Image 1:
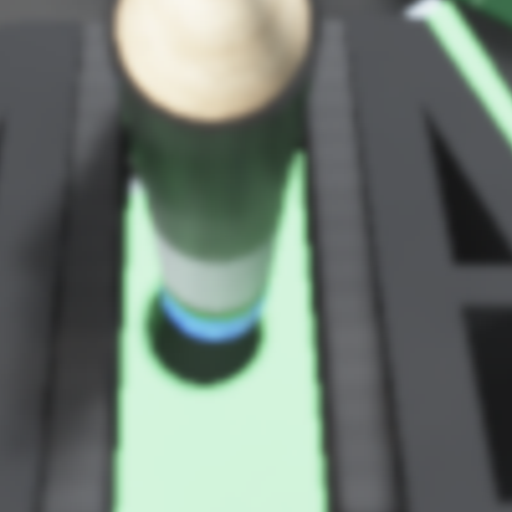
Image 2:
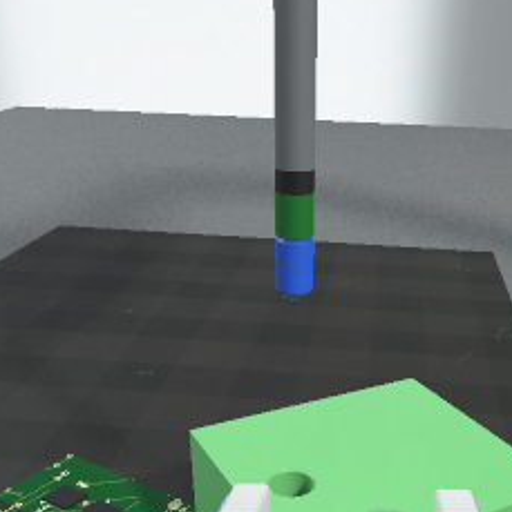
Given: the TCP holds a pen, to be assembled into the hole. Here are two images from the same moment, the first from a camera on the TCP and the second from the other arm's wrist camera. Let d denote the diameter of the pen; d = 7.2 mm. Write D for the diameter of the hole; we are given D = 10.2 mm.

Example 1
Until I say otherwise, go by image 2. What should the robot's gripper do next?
It's lined up and straight, so push it straight in.
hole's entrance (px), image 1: [205, 326]
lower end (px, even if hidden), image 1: [216, 284]
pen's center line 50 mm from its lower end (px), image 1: [215, 197]
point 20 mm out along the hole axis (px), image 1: [204, 306]
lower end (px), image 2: [294, 292]
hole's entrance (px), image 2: [291, 482]
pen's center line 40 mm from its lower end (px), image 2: [295, 65]
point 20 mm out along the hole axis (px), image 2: [291, 403]
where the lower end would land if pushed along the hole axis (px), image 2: [293, 479]
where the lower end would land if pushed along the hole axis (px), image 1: [217, 330]

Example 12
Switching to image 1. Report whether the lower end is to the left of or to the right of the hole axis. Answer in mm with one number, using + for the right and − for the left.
1.0

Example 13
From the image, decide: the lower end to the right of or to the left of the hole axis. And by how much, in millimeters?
right, 1.0 mm
